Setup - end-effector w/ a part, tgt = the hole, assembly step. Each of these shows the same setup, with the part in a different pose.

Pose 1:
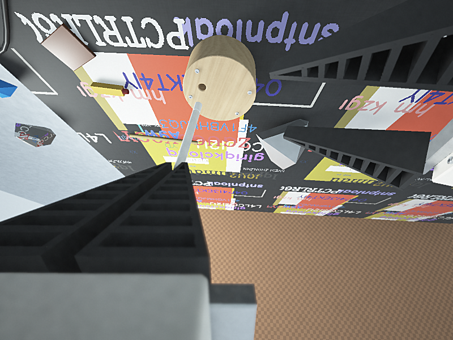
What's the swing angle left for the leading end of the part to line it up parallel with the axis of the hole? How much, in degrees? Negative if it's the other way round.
4
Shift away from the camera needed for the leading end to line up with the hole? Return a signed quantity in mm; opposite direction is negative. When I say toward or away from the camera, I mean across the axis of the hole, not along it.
-1.8
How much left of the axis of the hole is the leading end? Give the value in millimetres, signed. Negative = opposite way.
0.3
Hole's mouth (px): (202, 87)
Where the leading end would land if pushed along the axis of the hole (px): (201, 88)
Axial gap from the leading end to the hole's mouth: 25.6 mm

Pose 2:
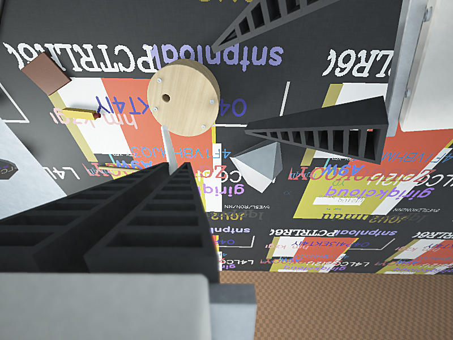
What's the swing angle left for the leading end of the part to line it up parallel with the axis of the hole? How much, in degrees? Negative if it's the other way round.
-21
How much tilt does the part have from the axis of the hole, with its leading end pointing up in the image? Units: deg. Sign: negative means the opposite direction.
0
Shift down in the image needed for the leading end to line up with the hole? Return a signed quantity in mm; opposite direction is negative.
-27.3
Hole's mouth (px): (166, 98)
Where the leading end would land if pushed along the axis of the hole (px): (169, 119)
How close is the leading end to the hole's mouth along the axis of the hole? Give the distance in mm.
Can't tell exactly at this size: probably 12 to 36 mm. A closer look would help.

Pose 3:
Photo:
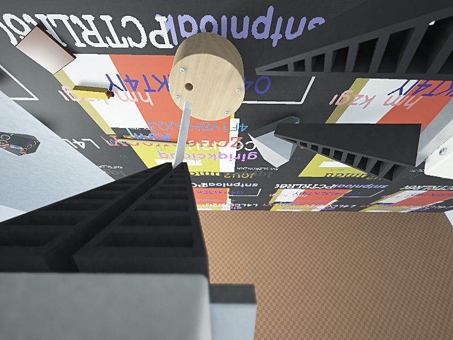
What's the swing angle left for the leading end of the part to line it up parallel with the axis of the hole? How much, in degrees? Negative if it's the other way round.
0
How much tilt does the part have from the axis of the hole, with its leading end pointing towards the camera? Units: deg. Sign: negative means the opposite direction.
0
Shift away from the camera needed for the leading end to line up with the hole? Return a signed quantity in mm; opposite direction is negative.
-5.3
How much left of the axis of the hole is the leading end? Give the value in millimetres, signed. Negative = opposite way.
-2.1
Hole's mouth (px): (189, 87)
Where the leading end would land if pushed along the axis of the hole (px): (190, 91)
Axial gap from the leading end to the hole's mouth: 19.5 mm

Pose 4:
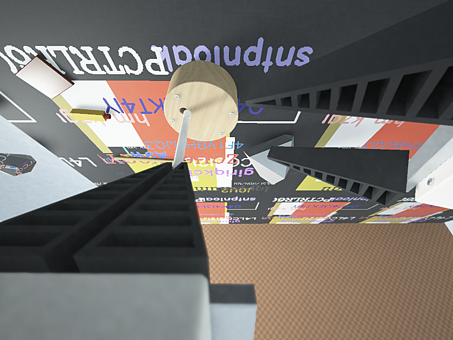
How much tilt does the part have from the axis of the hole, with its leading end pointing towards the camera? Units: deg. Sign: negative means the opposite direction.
-5
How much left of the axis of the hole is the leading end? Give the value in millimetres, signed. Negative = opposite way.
-4.1
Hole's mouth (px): (183, 111)
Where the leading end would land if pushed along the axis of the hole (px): (187, 112)
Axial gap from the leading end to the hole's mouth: 0.4 mm

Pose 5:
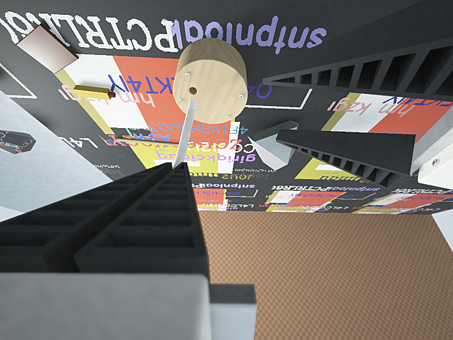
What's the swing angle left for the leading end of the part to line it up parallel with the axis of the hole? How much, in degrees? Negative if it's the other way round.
3
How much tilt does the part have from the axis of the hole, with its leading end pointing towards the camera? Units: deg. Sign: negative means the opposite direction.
2
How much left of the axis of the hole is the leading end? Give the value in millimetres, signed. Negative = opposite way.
-1.8
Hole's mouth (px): (193, 91)
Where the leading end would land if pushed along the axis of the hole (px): (194, 91)
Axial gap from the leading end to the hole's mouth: 18.2 mm

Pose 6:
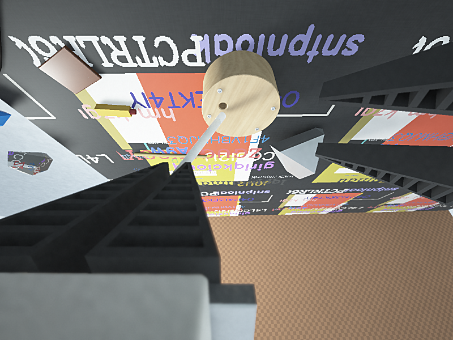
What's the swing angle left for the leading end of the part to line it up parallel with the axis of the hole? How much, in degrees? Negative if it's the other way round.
27
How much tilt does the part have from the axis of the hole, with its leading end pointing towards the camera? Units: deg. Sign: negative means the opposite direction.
-7
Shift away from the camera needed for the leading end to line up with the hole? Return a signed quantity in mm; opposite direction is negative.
-8.0
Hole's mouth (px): (223, 106)
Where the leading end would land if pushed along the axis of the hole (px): (223, 112)
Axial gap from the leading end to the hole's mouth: 3.9 mm

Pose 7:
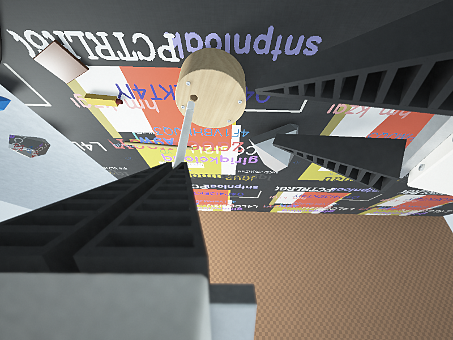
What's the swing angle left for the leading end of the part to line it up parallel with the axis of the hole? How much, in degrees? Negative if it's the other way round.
1
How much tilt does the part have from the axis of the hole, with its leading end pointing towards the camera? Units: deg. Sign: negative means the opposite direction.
1
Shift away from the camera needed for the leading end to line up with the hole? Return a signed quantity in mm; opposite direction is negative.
9.4
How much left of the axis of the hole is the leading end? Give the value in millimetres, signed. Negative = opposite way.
1.9
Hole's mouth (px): (194, 98)
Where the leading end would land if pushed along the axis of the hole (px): (193, 91)
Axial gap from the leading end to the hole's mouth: 20.1 mm

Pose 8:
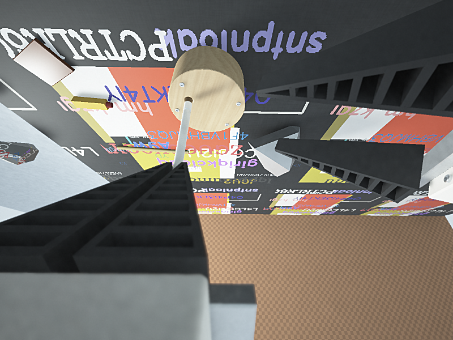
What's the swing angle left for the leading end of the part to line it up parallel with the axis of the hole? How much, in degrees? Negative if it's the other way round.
0
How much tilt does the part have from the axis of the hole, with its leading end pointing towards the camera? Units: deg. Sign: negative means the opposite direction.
0
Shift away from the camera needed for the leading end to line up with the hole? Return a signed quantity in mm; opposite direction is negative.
0.0
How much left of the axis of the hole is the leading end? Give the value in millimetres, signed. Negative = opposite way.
0.0
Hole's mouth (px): (188, 100)
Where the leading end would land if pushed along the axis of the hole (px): (188, 100)
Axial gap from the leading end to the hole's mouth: 4.5 mm
